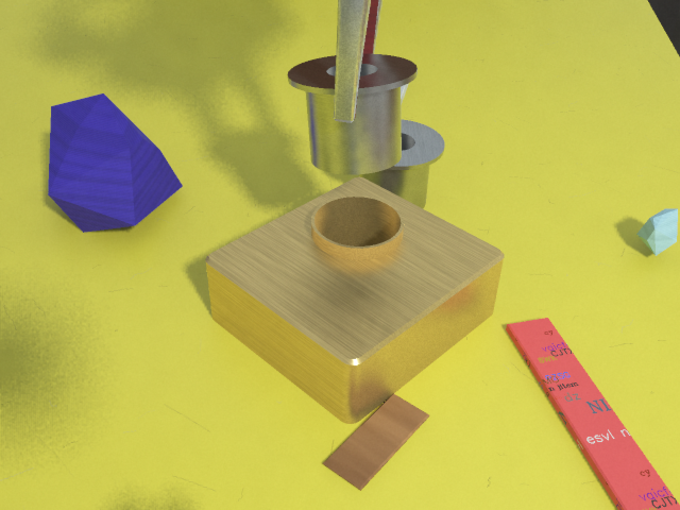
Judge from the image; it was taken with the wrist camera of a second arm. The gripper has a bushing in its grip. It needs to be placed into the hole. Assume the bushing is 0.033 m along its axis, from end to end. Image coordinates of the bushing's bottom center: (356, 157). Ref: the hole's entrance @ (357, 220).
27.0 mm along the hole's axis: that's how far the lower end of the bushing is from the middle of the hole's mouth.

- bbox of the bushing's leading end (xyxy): [311, 141, 401, 174]
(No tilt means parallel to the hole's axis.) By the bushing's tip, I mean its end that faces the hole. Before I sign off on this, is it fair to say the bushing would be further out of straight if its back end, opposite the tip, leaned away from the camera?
Yes
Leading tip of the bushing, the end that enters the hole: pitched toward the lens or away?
Toward the lens
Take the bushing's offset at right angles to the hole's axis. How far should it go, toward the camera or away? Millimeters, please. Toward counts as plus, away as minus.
+2.5 mm
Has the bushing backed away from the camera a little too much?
Yes
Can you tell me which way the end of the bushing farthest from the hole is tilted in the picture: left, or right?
Left
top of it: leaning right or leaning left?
left
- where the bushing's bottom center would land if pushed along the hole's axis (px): (353, 216)
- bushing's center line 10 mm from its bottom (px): (354, 131)
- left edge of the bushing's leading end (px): (311, 158)
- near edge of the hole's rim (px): (356, 246)
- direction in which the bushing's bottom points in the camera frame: [0.05, 0.87, 0.48]
